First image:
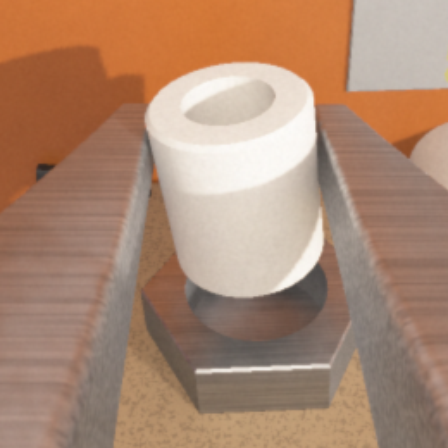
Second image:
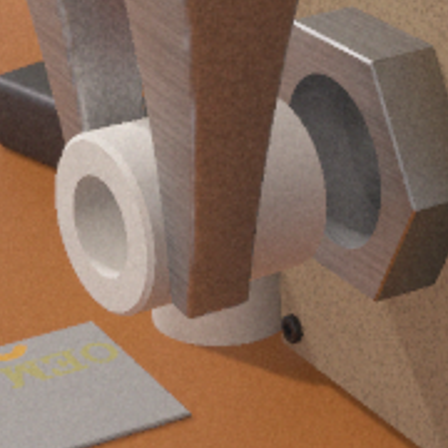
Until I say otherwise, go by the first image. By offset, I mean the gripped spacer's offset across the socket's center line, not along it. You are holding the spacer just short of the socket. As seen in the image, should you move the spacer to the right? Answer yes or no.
Yes

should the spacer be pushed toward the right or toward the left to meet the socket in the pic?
toward the right

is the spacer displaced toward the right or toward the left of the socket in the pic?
toward the left

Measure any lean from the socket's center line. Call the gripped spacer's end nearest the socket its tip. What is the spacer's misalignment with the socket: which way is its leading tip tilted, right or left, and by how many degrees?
Right, 5 degrees

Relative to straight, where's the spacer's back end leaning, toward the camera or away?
It's leaning toward the camera.

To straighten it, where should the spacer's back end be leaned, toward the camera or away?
It should be leaned away from the camera.

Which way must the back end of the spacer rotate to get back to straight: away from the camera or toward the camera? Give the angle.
Away from the camera, 2°
